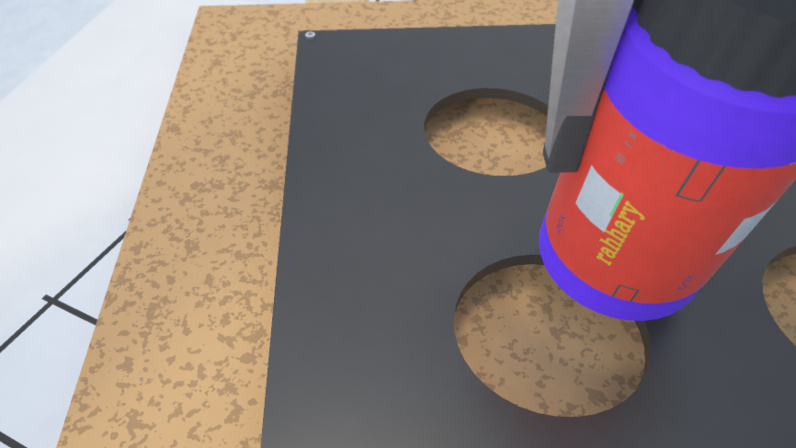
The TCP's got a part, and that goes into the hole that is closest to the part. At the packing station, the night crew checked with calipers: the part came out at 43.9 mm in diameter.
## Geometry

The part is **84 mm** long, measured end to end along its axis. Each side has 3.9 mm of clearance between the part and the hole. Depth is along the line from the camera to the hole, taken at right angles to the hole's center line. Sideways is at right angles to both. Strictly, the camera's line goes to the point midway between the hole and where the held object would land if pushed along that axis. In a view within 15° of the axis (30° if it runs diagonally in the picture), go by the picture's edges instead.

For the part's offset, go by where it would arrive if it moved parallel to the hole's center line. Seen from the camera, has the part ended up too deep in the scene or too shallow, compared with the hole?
Too deep
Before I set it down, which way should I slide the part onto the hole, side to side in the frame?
Left
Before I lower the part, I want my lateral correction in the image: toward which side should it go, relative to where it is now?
The left.
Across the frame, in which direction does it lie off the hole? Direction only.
right
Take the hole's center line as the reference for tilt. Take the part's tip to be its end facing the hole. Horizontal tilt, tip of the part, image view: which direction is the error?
Left
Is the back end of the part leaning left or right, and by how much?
Right, 3.6°
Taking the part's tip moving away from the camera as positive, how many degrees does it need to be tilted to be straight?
-5.5°
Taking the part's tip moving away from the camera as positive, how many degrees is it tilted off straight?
5.5°
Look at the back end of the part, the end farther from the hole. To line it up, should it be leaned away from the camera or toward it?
Away
